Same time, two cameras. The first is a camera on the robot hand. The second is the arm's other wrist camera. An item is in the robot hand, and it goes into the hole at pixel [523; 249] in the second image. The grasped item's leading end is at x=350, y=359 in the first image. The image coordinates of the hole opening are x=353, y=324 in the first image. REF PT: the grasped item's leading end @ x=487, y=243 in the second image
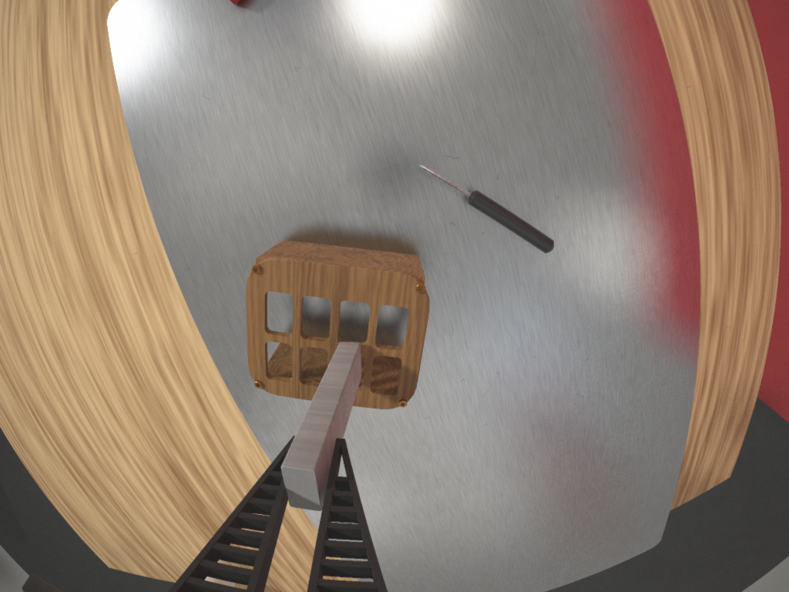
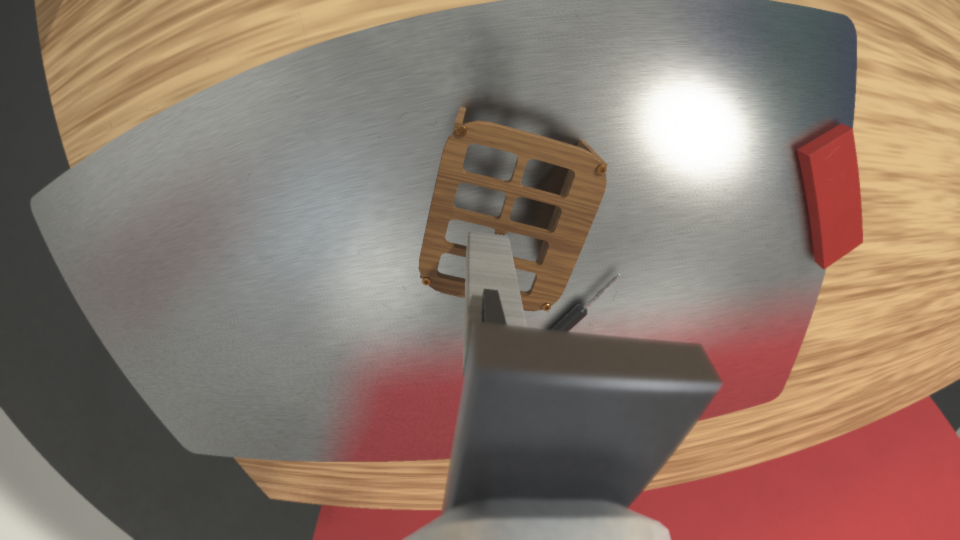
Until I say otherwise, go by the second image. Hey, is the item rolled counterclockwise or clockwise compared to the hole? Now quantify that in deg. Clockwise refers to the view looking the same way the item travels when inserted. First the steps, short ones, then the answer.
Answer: Across its leading end, its midline runs from x=467, y=241 to x=507, y=246
Matched to the hole, that would run from x=467, y=239 to x=506, y=248
So it's rolled about 6° counterclockwise
Answer: counterclockwise, 6 degrees
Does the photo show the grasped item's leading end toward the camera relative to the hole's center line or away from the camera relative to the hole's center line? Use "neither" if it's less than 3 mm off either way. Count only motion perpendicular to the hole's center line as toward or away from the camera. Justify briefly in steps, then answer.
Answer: The second image: leading end at x=487, y=243, hole at x=523, y=249
The first image: leading end at x=350, y=359, hole at x=353, y=324
Let g be the gap along the axis, d the offset away from the second image's camera, and s the offset to the right in the second image
s ≈ -15.9 mm
In the second image it looks -5.4 mm out along the axis: 0.48 g + 0.87 d + 0.08 s = -5.4
In the first image it looks 16.1 mm out along the axis: 0.4 g - 0.45 d - 0.8 s = 16.1
Solving: g = 1.9 mm, d = -5.8 mm
Answer: toward
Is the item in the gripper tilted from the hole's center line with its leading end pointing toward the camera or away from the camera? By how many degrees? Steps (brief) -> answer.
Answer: Leading end at x=487, y=243
30 mm back along its center line: x=489, y=275
If it were straight, that would be at x=488, y=280
The difference has a component of 4.5 px toward the camera
At about 2.25 px/mm, that's 4.5 / 2.25 = 2.0 mm
Its back end leans asin(2.0 / 30) = 4° that way, so its leading end points away from the camera
Answer: away, 4 degrees
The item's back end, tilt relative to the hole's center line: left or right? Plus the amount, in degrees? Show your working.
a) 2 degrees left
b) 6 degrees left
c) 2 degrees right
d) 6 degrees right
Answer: Leading end at x=487, y=243
30 mm back along its center line: x=489, y=275
If it were straight, that would be at x=488, y=280
The difference has a component of 2.5 px right
At about 2.65 px/mm, that's 2.5 / 2.65 = 0.9 mm
Its back end leans asin(0.9 / 30) = 2° that way, so its leading end points left
Answer: c
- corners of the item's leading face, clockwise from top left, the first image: x=339, y=341, x=360, y=342, x=361, y=376, x=340, y=375
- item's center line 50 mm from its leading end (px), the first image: x=326, y=424
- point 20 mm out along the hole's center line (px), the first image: x=348, y=343
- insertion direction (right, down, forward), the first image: [-0.01, -0.29, 0.96]
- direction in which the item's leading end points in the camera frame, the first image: [0.06, -0.27, 0.96]
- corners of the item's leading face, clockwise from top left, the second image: x=468, y=230, x=508, y=235, x=505, y=256, x=466, y=251
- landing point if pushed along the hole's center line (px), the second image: x=487, y=241
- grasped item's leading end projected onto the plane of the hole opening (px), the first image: x=351, y=357
